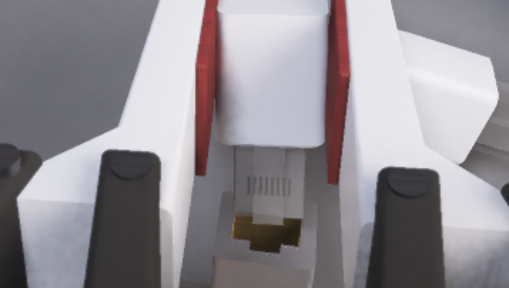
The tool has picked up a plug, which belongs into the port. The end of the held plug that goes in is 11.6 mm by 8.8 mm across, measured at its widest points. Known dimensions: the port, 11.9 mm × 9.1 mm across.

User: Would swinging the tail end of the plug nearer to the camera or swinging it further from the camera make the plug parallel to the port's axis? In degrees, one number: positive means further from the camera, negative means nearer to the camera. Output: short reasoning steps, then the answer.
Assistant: If it were straight, the plug would be seen about 47° from end-on
It's seen about 59° from end-on
Its tail end leans 59 - 47 = 12° further from the camera, so its tip points nearer to the camera
Answer: -12
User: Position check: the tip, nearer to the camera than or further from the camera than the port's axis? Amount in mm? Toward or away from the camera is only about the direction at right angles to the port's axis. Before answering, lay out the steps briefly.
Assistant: Tip at (268, 207), port at (266, 228)
Gap along the axis ≈ 7.3 mm
Pushed straight in, it lands at (265, 238)
Its miss has a component of 10.3 px nearer to the camera
Scale that way ≈ 4.1 px/mm
Offset = 10.3 / 4.1 = 2.5 mm
Answer: 2.5 mm nearer
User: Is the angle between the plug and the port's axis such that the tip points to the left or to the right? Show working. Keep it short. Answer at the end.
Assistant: Tip at (268, 207)
30 mm back along its center line: (272, 43)
If it were straight, that would be at (284, 62)
The difference has a component of 15.0 px to the left
At about 6.44 px/mm, that's 15.0 / 6.44 = 2.3 mm
Its tail end leans asin(2.3 / 30) = 4° that way, so its tip points to the right
Answer: right
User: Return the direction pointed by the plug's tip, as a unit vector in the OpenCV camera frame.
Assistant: [0.01, 0.93, 0.36]
